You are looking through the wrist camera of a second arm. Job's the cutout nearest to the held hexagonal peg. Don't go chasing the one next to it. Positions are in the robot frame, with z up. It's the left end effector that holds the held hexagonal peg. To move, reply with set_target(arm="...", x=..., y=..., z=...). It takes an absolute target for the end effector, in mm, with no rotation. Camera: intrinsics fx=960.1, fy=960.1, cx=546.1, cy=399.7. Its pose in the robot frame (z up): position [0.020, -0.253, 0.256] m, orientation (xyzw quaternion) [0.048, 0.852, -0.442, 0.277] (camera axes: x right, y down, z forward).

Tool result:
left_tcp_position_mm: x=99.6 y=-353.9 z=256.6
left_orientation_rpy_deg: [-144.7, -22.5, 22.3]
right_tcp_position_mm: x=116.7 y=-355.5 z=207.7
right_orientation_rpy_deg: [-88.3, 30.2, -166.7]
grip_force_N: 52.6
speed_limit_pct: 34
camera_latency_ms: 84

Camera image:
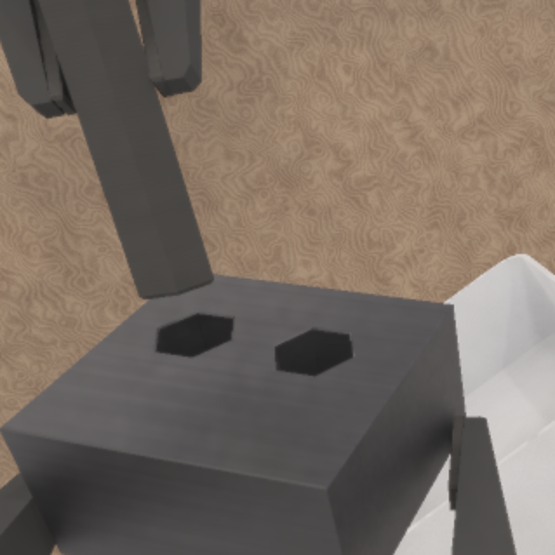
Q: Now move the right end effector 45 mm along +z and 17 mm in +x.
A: set_target(arm="right", x=133.7, y=-355.5, z=252.7)
